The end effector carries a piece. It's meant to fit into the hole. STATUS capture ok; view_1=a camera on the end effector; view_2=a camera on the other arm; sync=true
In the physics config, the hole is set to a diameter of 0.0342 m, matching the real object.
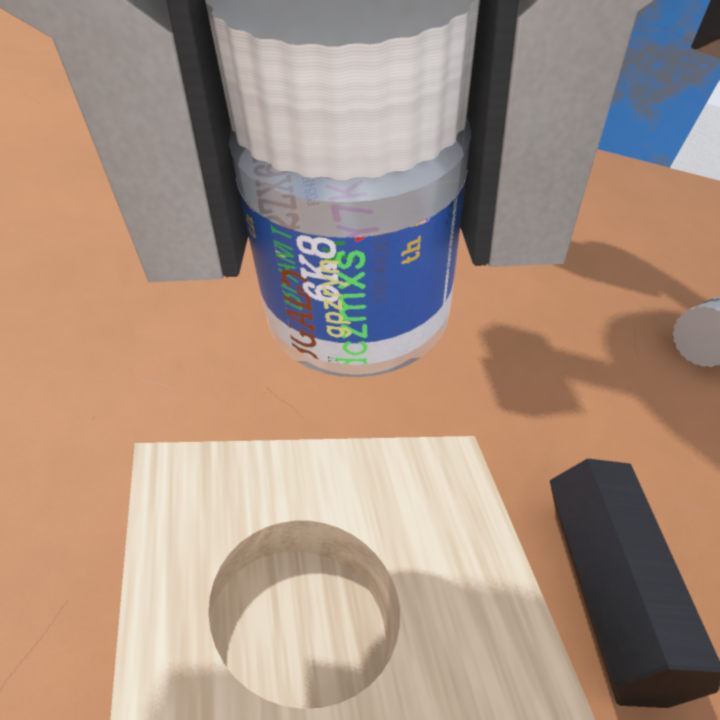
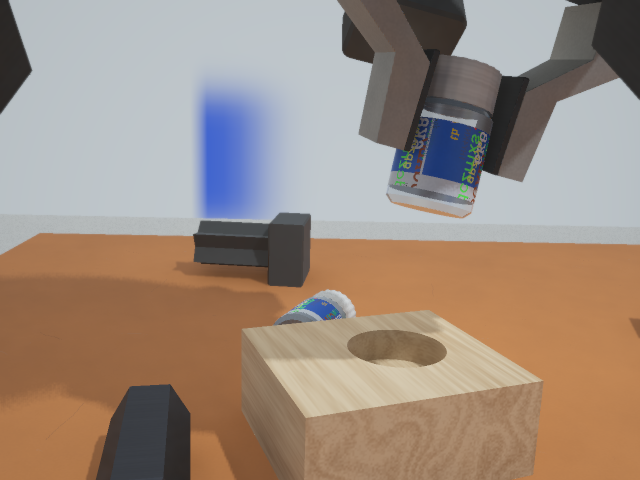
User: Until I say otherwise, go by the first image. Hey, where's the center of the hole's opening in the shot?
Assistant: [307, 603]
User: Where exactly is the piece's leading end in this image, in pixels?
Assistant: [358, 314]
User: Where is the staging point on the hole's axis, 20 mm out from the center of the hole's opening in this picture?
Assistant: [325, 543]
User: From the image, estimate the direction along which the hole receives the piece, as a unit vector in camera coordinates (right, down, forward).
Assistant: [-0.20, 0.73, 0.65]
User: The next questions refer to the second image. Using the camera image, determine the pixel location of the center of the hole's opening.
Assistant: [396, 347]
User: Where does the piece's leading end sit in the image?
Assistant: [426, 210]
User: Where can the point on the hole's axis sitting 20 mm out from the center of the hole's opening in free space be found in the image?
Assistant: [399, 291]
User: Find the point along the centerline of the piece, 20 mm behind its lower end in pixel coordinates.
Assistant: [442, 144]
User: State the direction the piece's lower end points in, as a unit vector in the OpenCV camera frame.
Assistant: [-0.23, 0.97, 0.02]
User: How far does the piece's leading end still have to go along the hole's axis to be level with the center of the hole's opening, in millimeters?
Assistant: 51.2 mm
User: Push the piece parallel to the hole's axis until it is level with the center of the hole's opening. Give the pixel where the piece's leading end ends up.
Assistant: [416, 369]
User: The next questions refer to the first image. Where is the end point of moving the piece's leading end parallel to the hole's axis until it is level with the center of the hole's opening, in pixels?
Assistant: [307, 514]
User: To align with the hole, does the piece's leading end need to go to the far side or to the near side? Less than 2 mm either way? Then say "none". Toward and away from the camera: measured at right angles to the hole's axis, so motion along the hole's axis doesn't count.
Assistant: Near side
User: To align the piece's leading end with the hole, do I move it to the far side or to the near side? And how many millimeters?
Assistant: 18.0 mm to the near side
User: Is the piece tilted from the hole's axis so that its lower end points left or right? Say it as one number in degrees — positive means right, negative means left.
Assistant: 11.3
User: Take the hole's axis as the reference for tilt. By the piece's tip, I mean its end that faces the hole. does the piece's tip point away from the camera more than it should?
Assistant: yes
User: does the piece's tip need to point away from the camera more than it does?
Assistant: no
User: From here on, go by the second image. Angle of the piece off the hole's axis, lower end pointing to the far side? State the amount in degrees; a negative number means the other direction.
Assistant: -12.9
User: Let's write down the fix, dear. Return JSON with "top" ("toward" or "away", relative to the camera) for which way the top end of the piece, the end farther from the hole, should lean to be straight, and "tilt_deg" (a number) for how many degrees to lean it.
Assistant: {"top": "toward", "tilt_deg": 12.9}
